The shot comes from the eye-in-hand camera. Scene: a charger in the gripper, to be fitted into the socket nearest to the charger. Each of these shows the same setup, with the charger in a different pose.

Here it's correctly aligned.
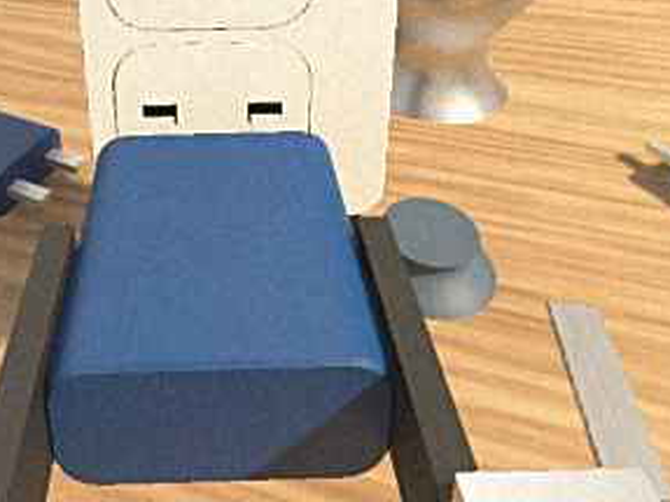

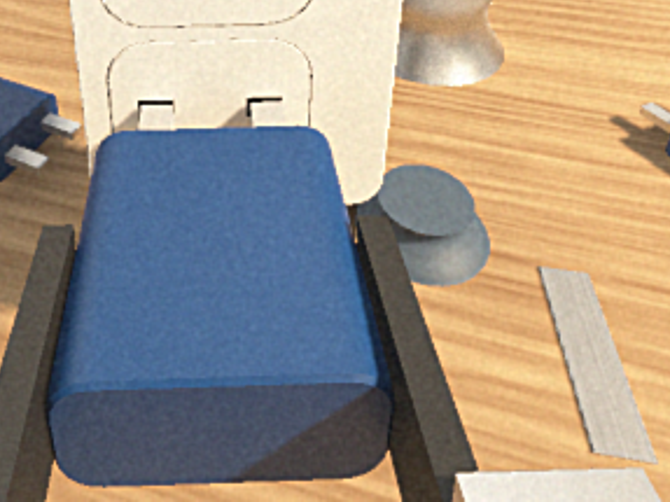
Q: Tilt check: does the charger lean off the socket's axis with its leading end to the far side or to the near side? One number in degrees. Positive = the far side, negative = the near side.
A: 0
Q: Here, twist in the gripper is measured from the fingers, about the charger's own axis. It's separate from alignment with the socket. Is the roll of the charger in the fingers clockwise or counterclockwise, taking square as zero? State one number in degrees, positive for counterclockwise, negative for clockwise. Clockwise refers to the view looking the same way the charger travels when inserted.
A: 0
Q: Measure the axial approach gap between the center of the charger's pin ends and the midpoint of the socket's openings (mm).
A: 0.5

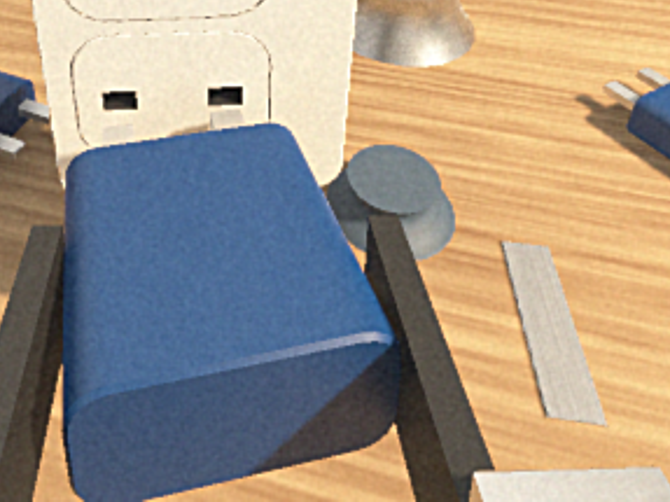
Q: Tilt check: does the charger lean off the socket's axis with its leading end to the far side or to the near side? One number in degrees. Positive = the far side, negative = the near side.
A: 7
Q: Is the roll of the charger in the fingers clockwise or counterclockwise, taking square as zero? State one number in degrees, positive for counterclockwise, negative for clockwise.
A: 1
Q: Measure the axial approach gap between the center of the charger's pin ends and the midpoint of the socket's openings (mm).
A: 5.2
